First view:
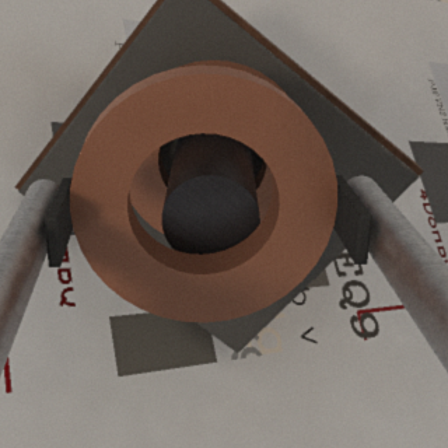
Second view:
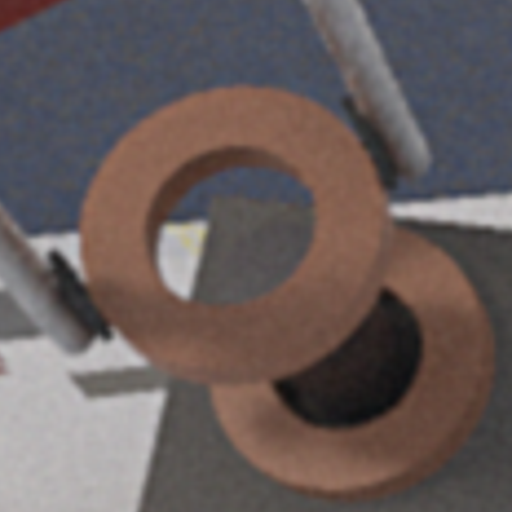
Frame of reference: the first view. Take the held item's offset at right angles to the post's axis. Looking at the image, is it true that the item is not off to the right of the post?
Yes
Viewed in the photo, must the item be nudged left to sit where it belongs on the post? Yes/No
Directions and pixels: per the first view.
No
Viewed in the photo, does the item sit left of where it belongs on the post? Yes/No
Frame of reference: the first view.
Yes
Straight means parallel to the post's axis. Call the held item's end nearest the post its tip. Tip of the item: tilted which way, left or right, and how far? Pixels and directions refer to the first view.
4.3° to the left
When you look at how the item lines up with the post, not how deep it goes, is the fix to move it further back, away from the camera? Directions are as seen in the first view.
Yes
